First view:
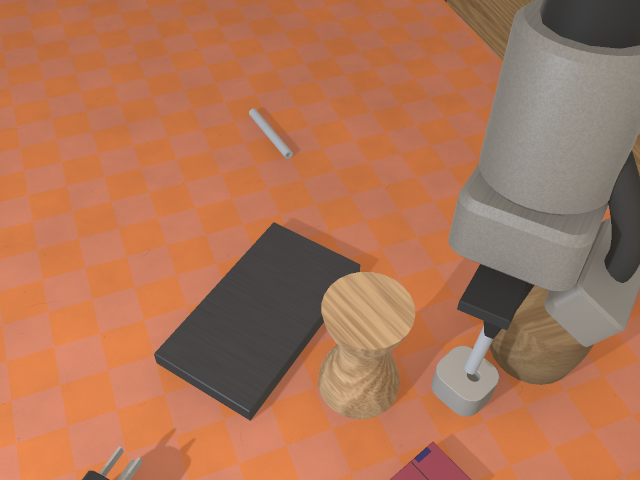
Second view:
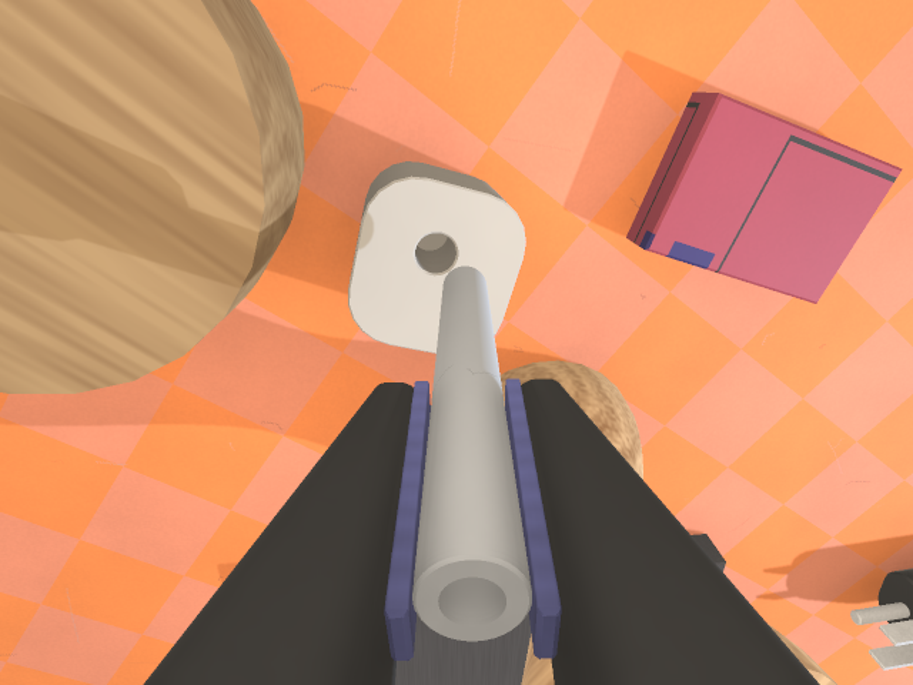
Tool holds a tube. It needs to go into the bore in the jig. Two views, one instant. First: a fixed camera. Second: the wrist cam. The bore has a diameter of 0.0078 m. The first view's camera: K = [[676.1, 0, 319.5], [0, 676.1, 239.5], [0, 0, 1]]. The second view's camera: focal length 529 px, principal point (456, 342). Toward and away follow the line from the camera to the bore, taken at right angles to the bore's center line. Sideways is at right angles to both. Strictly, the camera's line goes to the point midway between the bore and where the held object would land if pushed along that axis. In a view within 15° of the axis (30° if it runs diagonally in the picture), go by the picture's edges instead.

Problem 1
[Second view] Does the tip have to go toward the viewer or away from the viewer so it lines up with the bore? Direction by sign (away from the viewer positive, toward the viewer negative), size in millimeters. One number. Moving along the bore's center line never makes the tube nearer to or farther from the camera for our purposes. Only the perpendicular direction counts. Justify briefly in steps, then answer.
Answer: The second view: tip at (464, 287), bore at (436, 254)
The first view: tip at (470, 368), bore at (473, 375)
Let g be the gap along the axis, d the offset away from the second view's camera, and s the offset to the right in the second view
s ≈ 3.0 mm
In the second view it looks 6.7 mm out along the axis: 0.3 g + 0.95 d - 0.05 s = 6.7
In the first view it looks 2.8 mm out along the axis: 0.53 g - 0.18 d - 0.83 s = 2.8
Solving: g = 11.2 mm, d = 3.7 mm
Answer: -3.7
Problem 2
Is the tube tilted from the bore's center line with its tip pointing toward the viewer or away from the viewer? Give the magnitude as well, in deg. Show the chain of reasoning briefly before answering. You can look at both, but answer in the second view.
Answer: Tip at (464, 287)
50 mm back along its center line: (469, 470)
If it were straight, that would be at (540, 487)
The difference has a component of 34.6 px toward the viewer
At about 8.9 px/mm, that's 34.6 / 8.9 = 3.9 mm
Its tail end leans asin(3.9 / 50) = 4° that way, so its tip points away from the viewer
Answer: Away, 4°
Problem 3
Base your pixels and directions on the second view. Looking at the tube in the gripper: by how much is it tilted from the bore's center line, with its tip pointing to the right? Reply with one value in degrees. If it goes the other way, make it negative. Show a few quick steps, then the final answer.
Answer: Tip at (464, 287)
50 mm back along its center line: (469, 470)
If it were straight, that would be at (540, 487)
The difference has a component of 61.7 px to the left
At about 11.61 px/mm, that's 61.7 / 11.61 = 5.3 mm
Its tail end leans asin(5.3 / 50) = 6° that way, so its tip points to the right
Answer: +6
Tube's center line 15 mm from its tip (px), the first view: (478, 353)
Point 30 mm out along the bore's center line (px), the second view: (454, 318)
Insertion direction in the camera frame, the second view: [-0.12, -0.44, 0.89]
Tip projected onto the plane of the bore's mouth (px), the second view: (457, 266)
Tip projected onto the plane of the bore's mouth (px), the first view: (467, 378)
